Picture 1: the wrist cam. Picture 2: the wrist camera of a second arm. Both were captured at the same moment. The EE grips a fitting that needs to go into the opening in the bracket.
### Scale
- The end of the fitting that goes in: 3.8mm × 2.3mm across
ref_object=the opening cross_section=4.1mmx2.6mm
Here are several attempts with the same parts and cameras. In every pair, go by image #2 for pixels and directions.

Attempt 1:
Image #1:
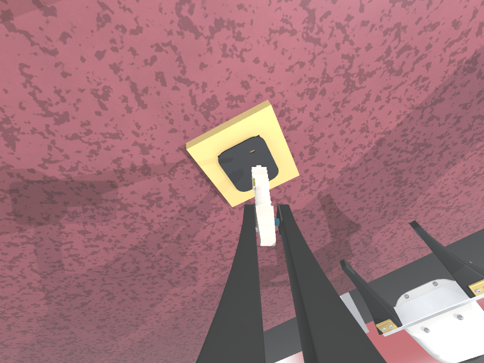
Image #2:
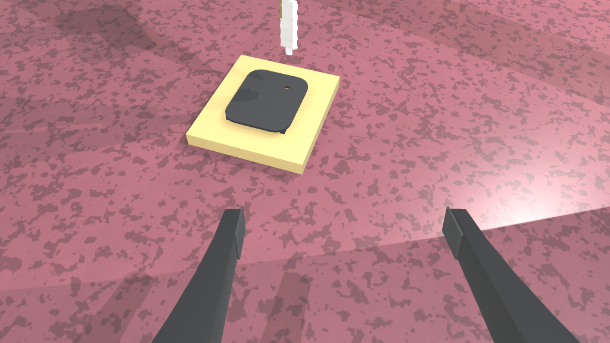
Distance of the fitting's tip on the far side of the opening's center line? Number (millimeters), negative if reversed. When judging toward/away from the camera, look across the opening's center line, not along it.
+3
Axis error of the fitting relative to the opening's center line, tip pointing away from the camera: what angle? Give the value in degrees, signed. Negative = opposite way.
-17
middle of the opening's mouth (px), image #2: [287, 87]
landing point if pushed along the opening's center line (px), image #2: [289, 84]

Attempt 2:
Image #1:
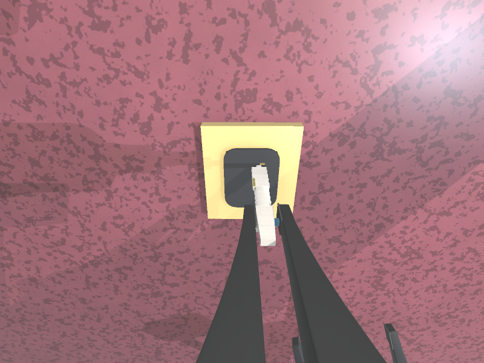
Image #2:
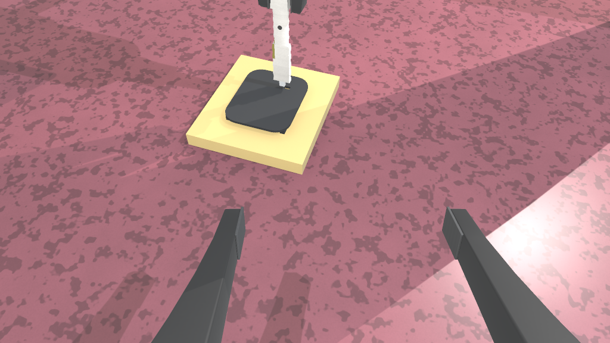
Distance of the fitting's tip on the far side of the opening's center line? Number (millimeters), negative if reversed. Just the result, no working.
0
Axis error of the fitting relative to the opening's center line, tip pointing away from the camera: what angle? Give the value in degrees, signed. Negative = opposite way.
0
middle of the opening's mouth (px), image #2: [287, 87]
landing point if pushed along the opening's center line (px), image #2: [282, 87]

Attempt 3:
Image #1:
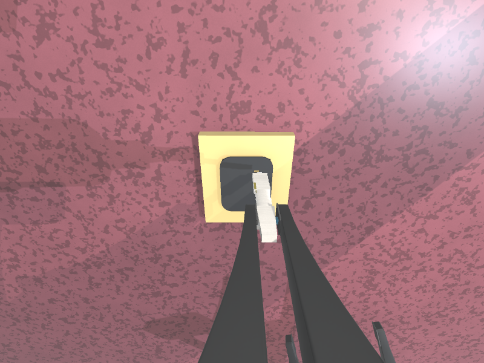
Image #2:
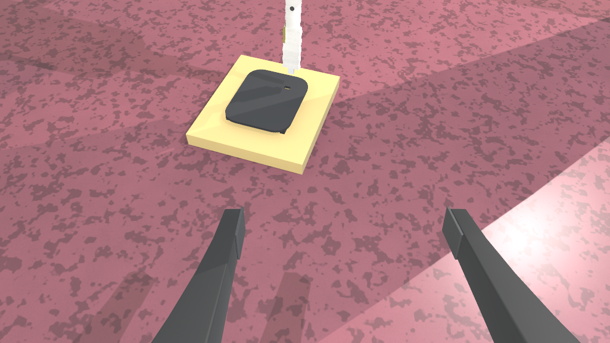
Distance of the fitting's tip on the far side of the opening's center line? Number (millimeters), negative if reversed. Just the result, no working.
+3
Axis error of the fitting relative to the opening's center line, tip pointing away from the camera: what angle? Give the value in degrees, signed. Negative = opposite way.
-5
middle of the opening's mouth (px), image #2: [287, 87]
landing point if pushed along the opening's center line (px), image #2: [291, 84]

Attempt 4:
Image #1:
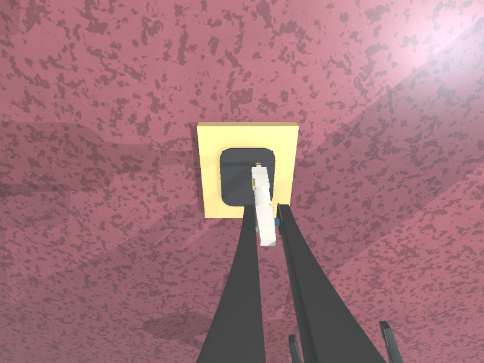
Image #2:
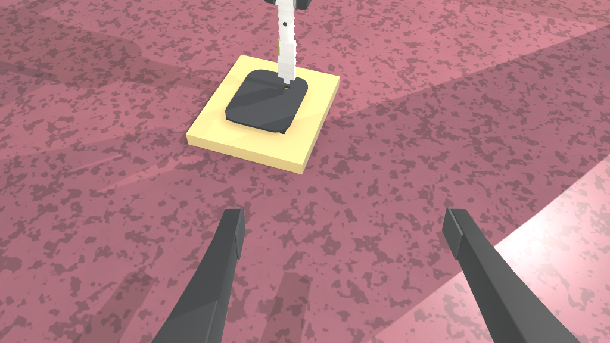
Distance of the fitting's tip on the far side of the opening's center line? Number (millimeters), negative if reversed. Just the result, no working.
0
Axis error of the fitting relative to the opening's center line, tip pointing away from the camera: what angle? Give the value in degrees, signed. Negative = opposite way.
0
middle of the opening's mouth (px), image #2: [287, 87]
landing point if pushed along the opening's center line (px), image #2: [287, 87]
